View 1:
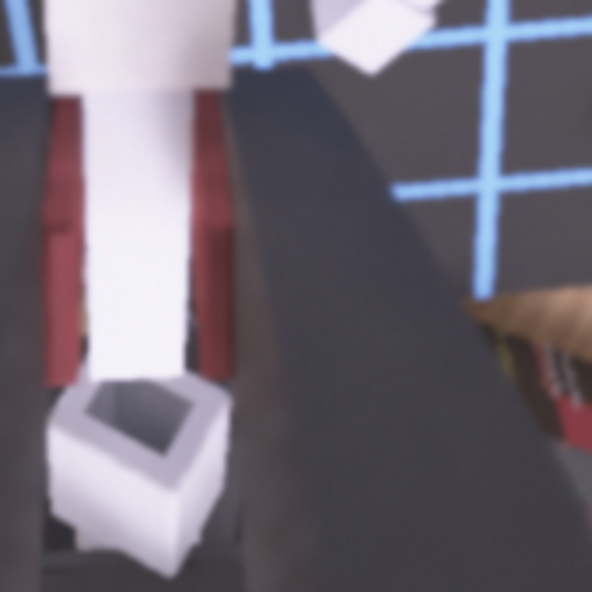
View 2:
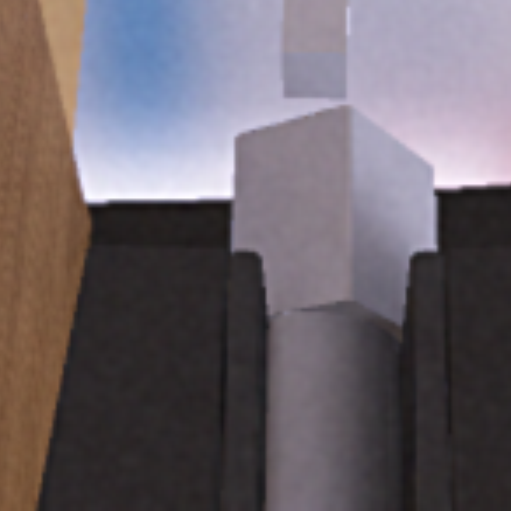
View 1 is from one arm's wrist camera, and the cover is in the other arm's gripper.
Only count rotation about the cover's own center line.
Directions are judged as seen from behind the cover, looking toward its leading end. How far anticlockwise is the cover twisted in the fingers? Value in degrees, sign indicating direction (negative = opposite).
32

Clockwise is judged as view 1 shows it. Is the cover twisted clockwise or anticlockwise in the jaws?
clockwise

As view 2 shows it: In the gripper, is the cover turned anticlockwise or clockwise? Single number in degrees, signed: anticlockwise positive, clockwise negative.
32

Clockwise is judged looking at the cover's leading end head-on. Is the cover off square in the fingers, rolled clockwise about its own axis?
yes

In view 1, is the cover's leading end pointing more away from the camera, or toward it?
toward

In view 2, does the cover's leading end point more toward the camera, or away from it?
away
